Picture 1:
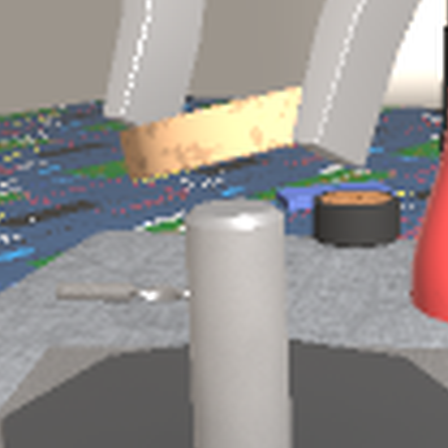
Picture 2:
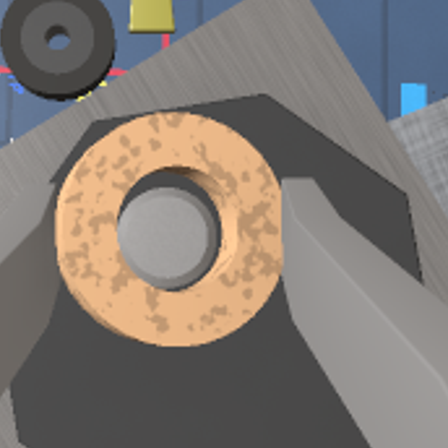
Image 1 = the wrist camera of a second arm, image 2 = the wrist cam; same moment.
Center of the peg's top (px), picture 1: [233, 207]
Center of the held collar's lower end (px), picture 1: [233, 155]
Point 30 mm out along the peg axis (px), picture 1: [227, 63]
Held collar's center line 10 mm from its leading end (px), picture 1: [222, 108]
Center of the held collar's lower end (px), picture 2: [164, 232]
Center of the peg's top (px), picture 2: [166, 237]
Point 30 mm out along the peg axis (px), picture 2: [171, 227]
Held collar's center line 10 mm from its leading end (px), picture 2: [178, 229]
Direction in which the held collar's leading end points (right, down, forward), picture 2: [-0.28, 0.05, 0.96]
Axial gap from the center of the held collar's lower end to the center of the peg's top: 11.0 mm
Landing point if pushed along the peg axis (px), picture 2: [163, 235]
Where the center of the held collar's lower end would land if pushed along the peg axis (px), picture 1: [235, 208]

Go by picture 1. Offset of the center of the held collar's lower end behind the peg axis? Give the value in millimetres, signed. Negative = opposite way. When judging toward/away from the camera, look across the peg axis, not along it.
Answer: -0.7

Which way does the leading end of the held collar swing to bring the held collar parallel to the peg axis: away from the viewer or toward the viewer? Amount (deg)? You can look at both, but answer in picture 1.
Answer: 8° away

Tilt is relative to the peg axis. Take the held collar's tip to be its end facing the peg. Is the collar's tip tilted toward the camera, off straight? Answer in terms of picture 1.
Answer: Yes.

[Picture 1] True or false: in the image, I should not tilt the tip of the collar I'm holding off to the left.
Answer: False

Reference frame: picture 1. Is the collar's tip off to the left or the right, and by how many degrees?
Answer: The right, 11°
